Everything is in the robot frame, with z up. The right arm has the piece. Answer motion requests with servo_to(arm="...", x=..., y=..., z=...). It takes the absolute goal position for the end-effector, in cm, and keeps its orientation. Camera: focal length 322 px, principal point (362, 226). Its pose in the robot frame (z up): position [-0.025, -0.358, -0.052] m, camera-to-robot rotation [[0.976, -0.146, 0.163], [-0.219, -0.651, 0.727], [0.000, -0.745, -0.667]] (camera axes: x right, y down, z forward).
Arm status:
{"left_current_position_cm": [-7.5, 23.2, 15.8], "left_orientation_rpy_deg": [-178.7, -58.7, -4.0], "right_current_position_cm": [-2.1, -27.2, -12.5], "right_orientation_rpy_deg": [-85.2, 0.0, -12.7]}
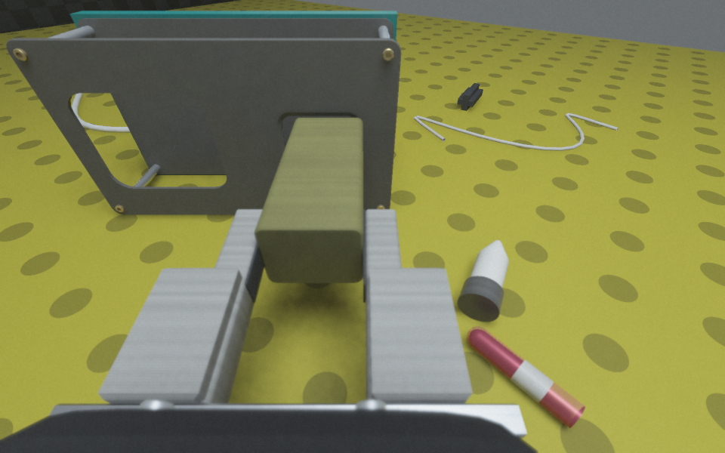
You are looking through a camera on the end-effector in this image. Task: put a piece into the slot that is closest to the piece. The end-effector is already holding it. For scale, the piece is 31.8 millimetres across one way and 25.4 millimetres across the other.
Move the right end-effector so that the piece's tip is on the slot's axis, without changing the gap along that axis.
servo_to(arm="right", x=-2.6, y=-27.1, z=-12.8)
